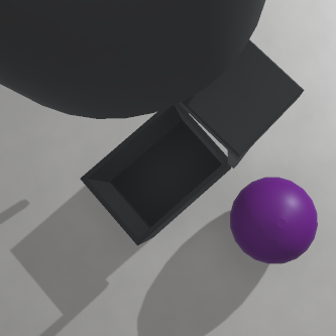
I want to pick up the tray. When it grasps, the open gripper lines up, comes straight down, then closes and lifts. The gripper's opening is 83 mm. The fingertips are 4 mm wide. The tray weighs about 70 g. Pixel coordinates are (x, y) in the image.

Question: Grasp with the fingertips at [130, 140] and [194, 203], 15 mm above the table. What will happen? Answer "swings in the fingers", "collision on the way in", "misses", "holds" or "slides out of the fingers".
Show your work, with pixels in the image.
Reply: Way in: clear.
The fingers overlap it by 32 mm from their tips.
Width at the pads: 71 mm
Once gripped, the pads press on it about 5° from head-on.
Weight: about 70 g
Center of mass: [164, 173], 1 mm horizontally from the middle of where it's gripped
The pads can hold that.
Answer: holds
